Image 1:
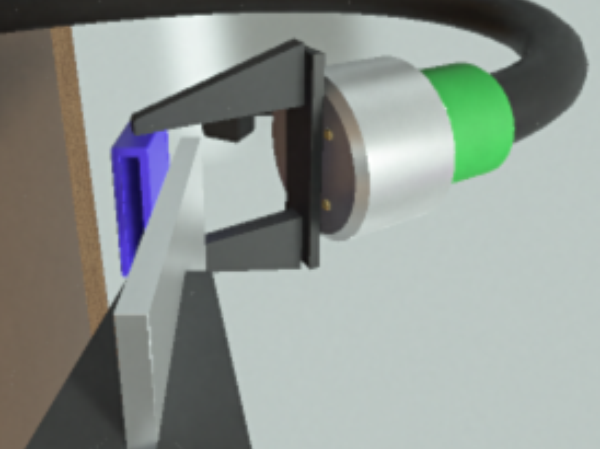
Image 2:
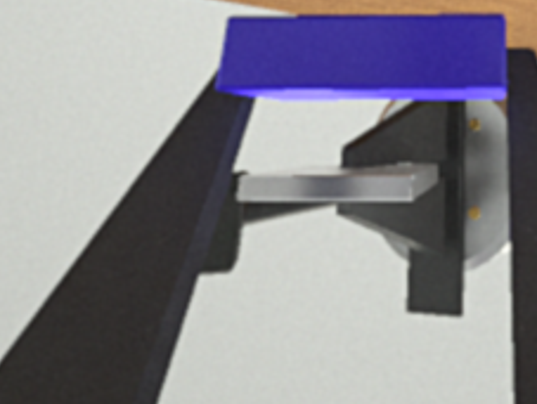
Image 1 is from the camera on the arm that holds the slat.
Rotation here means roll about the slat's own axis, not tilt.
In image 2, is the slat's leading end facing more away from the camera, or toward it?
toward
